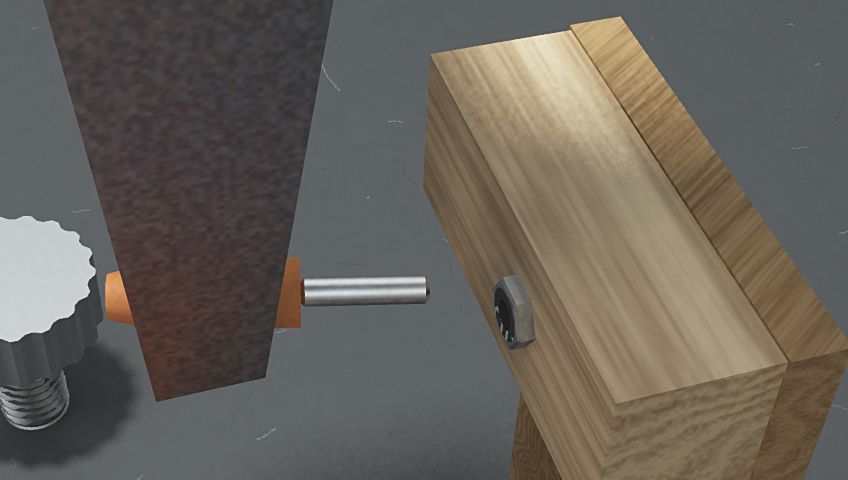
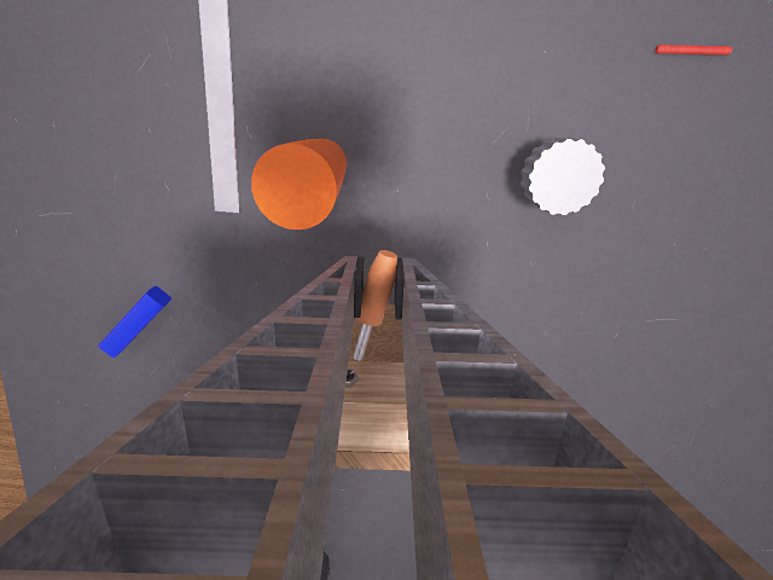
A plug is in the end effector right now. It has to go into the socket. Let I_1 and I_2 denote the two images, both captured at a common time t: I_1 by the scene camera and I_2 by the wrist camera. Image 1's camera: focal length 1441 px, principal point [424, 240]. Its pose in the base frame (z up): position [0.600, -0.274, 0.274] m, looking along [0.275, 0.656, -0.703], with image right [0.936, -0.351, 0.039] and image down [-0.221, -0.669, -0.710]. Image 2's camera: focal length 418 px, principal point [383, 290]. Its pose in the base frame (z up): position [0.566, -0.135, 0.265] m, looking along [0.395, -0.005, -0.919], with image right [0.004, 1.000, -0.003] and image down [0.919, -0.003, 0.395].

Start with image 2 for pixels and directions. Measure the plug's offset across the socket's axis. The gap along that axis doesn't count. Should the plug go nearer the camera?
No
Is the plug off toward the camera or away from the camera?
toward the camera
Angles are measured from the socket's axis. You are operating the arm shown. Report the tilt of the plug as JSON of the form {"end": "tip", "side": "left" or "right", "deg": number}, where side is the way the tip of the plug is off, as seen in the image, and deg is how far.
{"end": "tip", "side": "left", "deg": 13.2}
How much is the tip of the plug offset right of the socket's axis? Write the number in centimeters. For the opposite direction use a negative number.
0.49
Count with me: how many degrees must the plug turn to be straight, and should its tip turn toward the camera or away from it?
2.0 degrees, toward the camera.
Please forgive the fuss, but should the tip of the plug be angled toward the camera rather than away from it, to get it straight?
Yes
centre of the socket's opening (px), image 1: [504, 314]
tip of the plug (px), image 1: [428, 289]
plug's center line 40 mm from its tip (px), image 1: [139, 296]
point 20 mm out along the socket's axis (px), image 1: [368, 344]
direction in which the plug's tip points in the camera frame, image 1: [0.99, -0.02, 0.10]
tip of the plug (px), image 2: [357, 358]
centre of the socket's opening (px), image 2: [344, 375]
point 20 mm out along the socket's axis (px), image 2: [344, 331]
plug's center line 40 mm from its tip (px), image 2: [385, 265]
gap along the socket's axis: 0.97 cm
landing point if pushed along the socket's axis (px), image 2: [357, 379]
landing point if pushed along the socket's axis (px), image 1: [493, 275]
